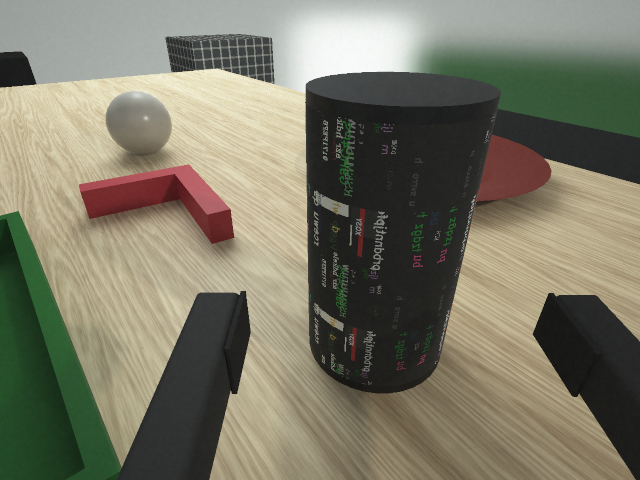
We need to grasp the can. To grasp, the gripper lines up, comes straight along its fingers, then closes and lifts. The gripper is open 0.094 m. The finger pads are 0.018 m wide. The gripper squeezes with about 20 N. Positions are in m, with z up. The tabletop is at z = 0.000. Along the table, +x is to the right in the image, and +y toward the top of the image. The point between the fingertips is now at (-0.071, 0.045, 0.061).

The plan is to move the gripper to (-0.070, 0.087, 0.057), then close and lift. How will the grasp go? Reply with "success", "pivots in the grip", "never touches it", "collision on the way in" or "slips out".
success

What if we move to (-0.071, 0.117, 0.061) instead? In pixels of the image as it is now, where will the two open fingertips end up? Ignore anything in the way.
(271, 211) and (467, 212)

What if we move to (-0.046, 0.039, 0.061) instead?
(327, 325) and (632, 327)
